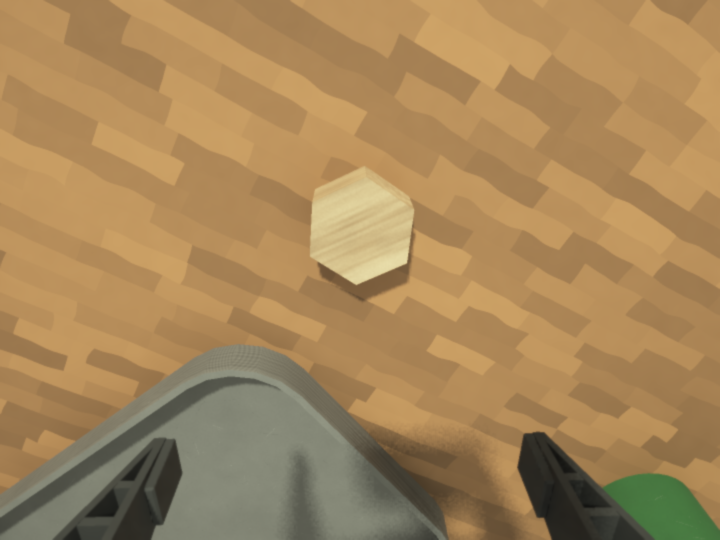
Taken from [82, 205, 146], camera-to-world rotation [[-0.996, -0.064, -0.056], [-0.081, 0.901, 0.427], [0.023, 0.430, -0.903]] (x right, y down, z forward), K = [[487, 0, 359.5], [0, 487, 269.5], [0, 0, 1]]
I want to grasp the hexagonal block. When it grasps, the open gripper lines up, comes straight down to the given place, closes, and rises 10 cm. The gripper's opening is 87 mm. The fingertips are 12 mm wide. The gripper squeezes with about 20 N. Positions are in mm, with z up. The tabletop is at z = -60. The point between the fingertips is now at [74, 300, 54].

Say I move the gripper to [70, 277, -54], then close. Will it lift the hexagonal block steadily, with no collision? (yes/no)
yes

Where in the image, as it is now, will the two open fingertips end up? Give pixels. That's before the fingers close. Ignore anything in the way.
[262, 223] and [462, 222]

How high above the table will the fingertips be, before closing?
6 mm
